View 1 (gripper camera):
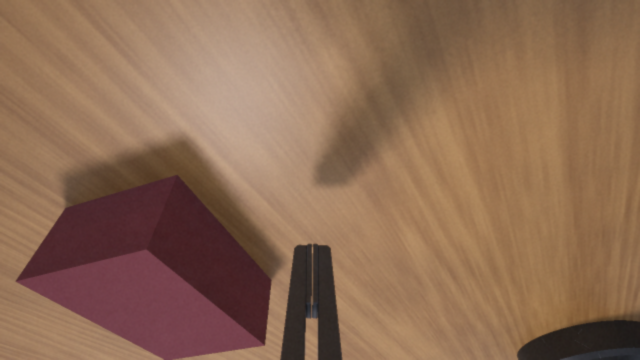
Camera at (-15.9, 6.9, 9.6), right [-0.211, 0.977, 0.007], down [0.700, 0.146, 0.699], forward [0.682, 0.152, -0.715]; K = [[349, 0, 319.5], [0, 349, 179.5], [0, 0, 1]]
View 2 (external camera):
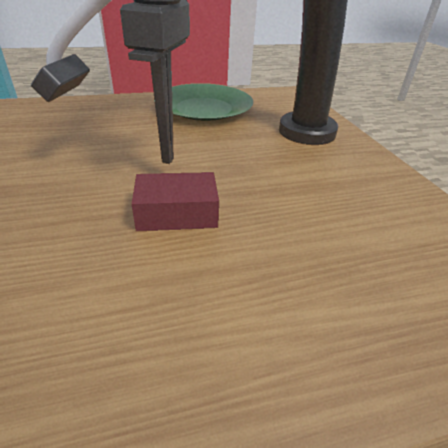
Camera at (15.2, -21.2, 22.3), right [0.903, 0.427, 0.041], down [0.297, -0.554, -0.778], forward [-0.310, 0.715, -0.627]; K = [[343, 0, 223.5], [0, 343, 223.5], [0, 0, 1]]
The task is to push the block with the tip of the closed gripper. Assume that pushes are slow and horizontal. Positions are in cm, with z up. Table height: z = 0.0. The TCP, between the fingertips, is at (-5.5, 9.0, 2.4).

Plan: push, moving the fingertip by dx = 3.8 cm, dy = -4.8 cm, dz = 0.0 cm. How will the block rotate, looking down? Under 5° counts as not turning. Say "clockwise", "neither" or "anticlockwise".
neither
